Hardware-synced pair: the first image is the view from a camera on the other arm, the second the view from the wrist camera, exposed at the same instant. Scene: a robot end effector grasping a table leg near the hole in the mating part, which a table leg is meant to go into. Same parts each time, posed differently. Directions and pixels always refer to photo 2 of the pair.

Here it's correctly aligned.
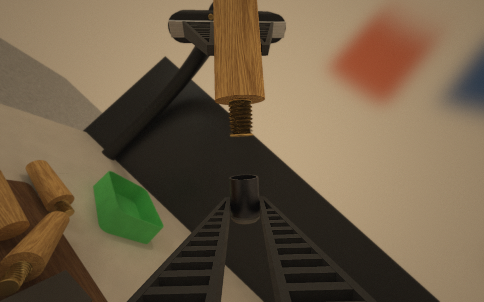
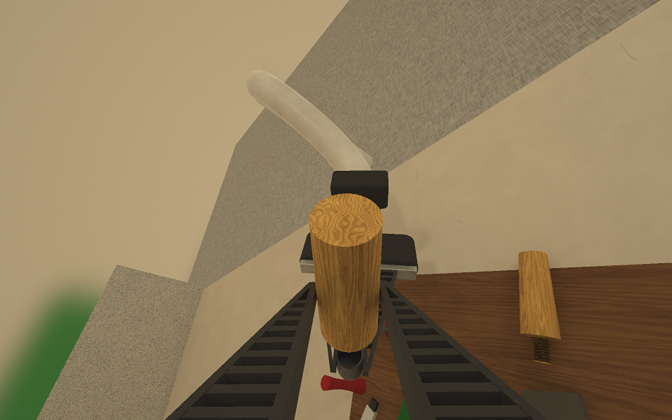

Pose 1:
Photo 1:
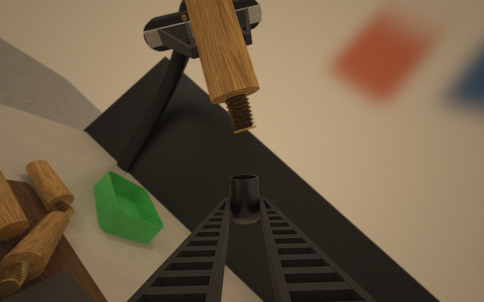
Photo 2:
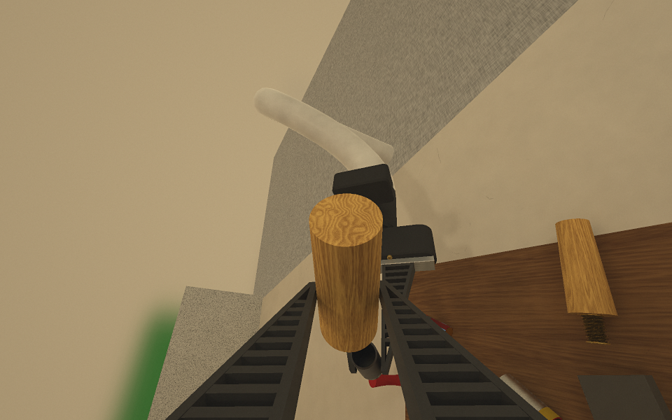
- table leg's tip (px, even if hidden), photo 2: (349, 338)
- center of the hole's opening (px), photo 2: (363, 354)
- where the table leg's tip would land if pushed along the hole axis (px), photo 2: (360, 354)
